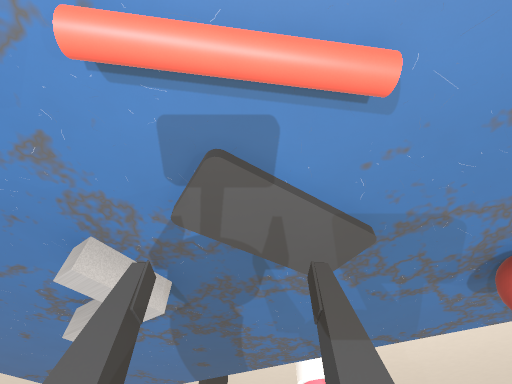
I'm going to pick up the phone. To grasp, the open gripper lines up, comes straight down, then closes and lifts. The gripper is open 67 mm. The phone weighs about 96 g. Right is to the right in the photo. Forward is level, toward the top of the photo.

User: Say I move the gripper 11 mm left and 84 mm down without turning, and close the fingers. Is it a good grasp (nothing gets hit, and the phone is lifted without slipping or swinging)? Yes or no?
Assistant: No

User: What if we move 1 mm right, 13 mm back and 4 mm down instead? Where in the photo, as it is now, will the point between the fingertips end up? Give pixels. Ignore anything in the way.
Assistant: (235, 278)

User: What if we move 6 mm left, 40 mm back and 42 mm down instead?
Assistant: (230, 247)

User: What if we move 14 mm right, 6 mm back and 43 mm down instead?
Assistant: (262, 208)

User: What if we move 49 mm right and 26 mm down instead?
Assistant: (332, 224)

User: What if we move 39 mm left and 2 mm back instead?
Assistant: (142, 271)

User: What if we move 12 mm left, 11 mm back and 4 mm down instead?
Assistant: (208, 275)

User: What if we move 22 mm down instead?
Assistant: (234, 230)
